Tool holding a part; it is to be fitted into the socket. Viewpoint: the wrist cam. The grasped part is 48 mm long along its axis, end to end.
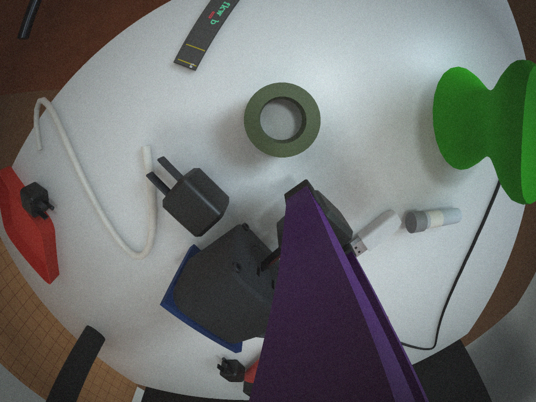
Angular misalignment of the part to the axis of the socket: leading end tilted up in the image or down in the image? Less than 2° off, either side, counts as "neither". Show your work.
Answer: Leading end at (269,266)
30 mm back along its center line: (308,233)
If it were straight, that would be at (314,239)
The difference has a component of 8.0 px up in the image
At about 1.91 px/mm, that's 8.0 / 1.91 = 4.2 mm
Its rear end leans asin(4.2 / 30) = 8° that way, so its leading end points down in the image
=> Down

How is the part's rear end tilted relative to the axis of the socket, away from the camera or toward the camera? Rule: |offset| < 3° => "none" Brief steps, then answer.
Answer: If it were straight, the part would be seen about 66° from end-on
It's seen about 60° from end-on
Its rear end leans 66 - 60 = 6° toward the camera, so its leading end points away from the camera
=> Toward
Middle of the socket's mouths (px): (266,271)
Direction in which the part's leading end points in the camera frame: [-0.67, 0.68, 0.31]
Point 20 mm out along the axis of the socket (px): (295,254)
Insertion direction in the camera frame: [-0.79, 0.56, 0.26]
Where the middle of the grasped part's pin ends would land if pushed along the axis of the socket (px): (266,268)
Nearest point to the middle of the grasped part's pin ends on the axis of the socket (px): (269,269)
